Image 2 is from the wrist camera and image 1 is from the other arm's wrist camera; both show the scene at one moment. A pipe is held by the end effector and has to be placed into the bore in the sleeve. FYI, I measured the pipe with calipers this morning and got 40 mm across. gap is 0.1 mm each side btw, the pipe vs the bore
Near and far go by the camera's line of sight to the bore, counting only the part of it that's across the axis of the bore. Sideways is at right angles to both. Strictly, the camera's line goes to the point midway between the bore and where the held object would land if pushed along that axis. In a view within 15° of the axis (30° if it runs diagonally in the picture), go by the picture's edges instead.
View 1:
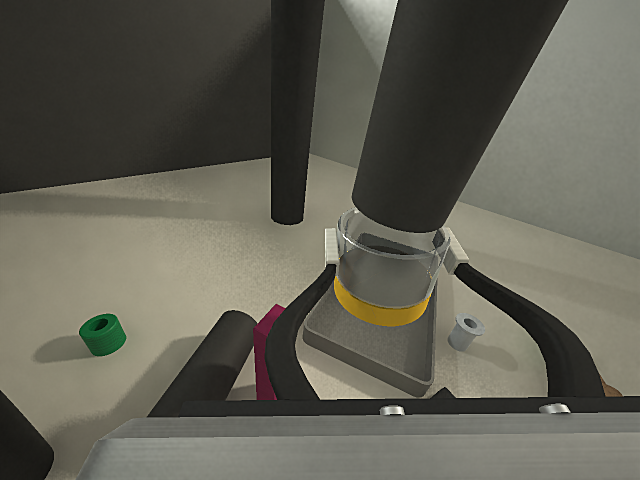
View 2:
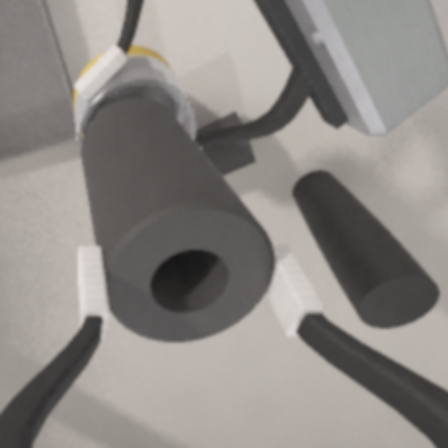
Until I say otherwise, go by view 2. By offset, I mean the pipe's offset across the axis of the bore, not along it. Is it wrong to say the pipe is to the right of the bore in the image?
Yes
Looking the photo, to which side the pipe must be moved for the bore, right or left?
Right
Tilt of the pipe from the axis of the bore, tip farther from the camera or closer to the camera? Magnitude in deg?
Farther, 8°
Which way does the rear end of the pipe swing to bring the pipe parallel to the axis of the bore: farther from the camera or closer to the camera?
Farther
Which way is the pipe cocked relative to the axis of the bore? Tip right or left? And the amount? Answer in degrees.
Left, 3°
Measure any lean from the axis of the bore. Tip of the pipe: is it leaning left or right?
Left.
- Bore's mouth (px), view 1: (391, 225)
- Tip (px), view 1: (397, 204)
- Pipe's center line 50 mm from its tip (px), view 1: (452, 60)
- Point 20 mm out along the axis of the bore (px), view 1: (400, 181)
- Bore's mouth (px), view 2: (136, 138)
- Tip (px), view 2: (132, 151)
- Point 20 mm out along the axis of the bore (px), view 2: (144, 163)
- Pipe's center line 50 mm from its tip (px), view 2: (157, 208)
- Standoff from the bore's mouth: 9.0 mm
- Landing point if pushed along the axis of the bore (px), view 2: (129, 140)
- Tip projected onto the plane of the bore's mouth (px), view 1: (393, 222)
